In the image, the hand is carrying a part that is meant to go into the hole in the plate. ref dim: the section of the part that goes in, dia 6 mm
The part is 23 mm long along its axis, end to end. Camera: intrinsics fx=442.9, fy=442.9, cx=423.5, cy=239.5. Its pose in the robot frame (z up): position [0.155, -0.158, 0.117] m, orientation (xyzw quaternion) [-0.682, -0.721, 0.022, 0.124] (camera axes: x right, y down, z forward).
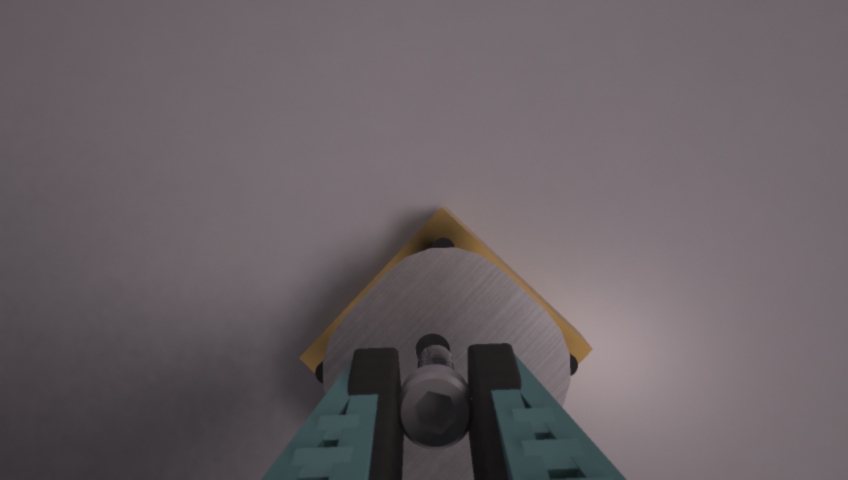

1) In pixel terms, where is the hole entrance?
(432, 351)
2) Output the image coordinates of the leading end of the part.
(435, 361)
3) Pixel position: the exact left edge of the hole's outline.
(415, 351)
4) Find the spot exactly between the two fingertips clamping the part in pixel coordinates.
(434, 386)
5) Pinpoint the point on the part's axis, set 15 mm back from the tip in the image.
(435, 390)
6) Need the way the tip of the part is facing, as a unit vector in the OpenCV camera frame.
[0.03, 0.01, 1.00]
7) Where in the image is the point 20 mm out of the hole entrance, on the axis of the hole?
(431, 379)
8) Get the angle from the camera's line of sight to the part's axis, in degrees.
14.6
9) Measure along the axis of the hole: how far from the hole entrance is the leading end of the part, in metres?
Unclear from nearly end-on: roughly 0.0110 to 0.0220 m. A look from the side would settle it.
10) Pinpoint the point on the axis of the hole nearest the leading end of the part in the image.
(431, 377)
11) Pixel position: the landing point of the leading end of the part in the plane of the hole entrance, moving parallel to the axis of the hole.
(436, 338)
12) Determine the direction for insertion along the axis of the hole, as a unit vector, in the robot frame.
[-0.20, 0.17, -0.97]
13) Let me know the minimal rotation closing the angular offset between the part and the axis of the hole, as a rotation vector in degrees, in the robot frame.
[0, 0, 0]
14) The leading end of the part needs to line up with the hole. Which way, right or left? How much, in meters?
0.0008 m left
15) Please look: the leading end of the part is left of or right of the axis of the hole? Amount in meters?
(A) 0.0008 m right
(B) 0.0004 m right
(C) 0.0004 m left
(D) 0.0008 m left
A
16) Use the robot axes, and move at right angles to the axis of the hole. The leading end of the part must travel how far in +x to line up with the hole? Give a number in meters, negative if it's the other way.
0.0026
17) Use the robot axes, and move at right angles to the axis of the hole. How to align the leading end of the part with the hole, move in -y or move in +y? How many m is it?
0.0006 m -y
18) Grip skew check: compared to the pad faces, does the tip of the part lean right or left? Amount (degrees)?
1.2° right
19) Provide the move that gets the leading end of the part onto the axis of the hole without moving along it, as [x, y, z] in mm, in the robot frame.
[2.6, -0.6, -0.6]
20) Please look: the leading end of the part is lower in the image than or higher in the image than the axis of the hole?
Higher
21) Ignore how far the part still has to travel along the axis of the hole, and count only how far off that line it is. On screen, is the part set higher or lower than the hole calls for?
higher
